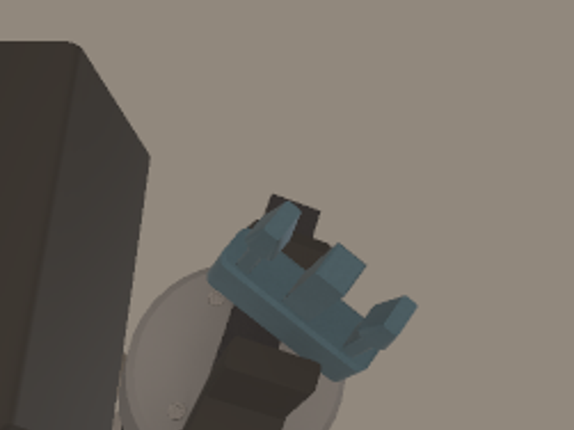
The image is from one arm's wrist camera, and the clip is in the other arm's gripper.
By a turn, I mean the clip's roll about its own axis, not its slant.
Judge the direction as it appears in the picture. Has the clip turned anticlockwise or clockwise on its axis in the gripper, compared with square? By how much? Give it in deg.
20° clockwise

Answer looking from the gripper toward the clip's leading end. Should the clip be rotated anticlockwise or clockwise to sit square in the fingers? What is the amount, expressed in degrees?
20° clockwise

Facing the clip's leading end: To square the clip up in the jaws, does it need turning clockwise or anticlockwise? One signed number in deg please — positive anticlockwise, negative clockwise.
20

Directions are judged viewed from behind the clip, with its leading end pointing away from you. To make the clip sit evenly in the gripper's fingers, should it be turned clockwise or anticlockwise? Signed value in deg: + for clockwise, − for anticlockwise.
20

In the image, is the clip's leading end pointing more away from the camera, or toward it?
Toward
